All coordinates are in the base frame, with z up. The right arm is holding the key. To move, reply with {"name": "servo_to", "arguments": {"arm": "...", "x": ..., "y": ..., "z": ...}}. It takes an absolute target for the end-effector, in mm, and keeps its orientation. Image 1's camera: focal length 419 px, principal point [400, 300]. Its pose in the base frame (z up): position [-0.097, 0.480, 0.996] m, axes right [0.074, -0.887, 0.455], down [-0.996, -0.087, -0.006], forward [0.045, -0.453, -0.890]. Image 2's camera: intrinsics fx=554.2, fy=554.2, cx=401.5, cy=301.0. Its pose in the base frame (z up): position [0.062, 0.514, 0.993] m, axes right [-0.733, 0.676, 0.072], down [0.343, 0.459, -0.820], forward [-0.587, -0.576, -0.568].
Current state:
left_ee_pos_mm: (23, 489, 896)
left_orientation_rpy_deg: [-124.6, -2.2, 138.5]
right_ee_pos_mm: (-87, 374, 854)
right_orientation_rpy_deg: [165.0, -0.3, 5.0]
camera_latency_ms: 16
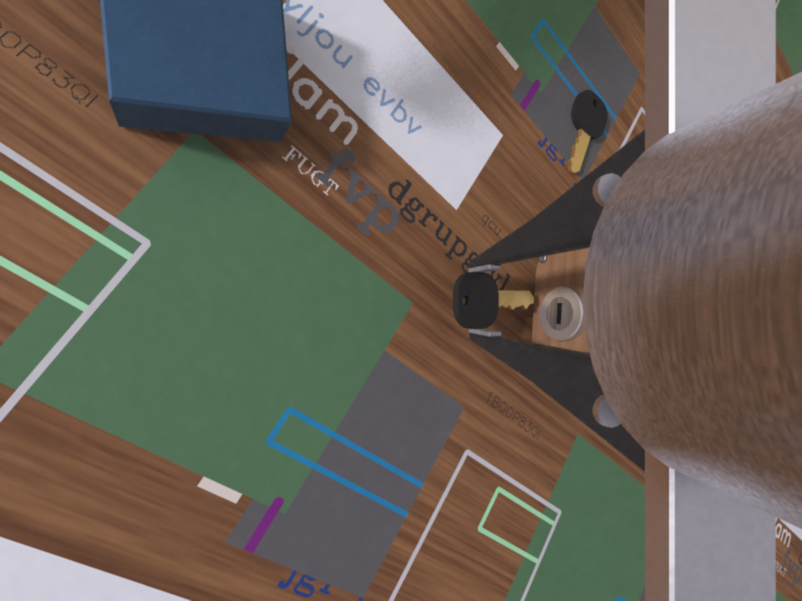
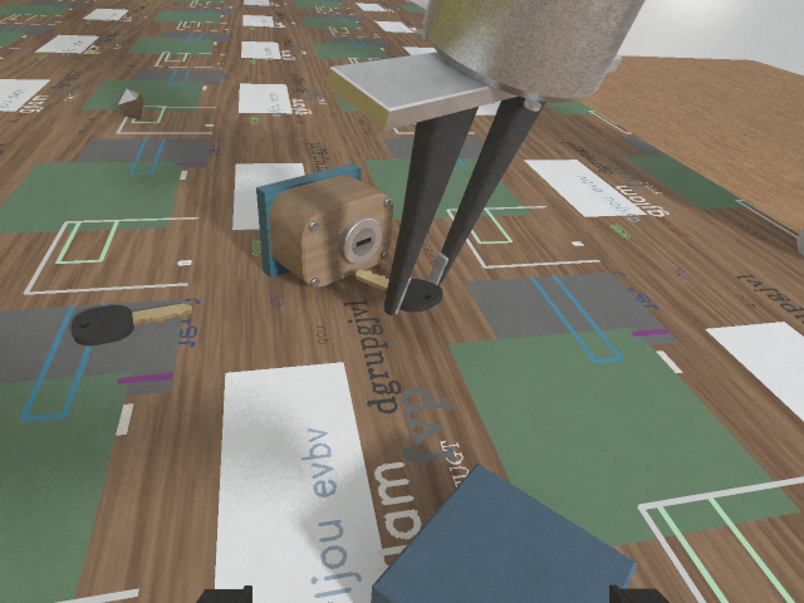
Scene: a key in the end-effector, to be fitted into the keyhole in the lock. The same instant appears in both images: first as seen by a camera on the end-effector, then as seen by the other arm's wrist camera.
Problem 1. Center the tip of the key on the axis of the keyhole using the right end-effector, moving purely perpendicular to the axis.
{"name": "servo_to", "arguments": {"arm": "right", "x": -93, "y": 374, "z": 867}}
